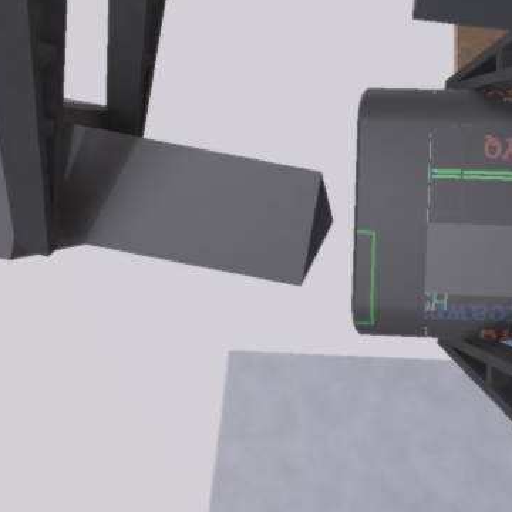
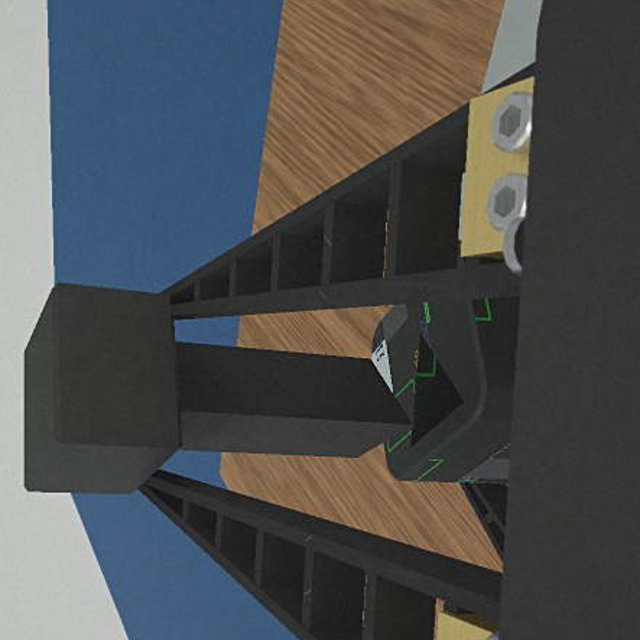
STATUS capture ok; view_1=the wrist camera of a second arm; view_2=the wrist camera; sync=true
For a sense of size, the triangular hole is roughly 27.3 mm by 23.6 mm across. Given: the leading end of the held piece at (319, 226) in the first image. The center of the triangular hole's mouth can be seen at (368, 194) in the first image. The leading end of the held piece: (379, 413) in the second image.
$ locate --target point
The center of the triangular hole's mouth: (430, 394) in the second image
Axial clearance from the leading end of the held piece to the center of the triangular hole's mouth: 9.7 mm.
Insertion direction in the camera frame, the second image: [0.98, 0.04, 0.19]
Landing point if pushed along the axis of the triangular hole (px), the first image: (364, 228)
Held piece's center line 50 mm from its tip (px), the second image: (173, 400)

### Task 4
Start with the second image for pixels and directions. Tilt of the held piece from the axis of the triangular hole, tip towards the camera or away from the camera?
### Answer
Away

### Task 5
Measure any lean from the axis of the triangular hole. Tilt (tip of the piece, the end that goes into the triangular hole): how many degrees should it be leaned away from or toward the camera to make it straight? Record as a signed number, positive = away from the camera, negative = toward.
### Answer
-9.3°

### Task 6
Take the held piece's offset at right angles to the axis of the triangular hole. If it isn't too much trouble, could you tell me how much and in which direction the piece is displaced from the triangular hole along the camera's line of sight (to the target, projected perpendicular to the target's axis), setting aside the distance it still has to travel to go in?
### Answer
5.4 mm away from the camera

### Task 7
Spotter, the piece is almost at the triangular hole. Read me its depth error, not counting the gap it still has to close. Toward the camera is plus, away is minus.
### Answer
-5.4 mm
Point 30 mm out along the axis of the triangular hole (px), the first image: (231, 190)

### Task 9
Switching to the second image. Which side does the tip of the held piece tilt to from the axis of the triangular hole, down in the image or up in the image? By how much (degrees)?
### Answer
Down, 1.3 degrees

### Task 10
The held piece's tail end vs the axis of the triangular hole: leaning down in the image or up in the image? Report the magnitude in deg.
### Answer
Up, 1.3 degrees

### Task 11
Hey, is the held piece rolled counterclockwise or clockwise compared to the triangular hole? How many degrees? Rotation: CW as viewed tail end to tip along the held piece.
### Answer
Clockwise, 2.4 degrees

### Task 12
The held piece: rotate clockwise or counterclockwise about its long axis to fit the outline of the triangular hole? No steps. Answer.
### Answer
Counterclockwise
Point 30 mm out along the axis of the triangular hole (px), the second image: (303, 388)
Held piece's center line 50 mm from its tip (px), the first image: (91, 182)
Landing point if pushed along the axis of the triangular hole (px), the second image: (418, 415)
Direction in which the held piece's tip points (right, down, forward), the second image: [0.93, 0.06, 0.35]

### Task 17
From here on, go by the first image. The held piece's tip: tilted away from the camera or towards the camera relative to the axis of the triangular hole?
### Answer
Away

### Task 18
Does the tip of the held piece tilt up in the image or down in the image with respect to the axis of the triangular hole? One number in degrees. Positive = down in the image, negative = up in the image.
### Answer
8.9

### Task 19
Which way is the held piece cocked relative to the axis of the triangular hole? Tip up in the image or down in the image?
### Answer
Down
